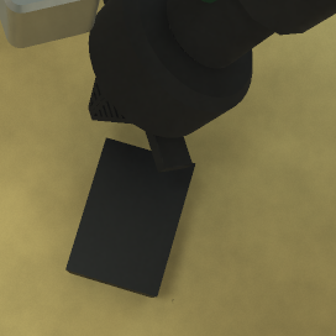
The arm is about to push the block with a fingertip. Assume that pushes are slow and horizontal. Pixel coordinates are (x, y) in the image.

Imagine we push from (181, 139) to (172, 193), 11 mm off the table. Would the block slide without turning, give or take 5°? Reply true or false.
false
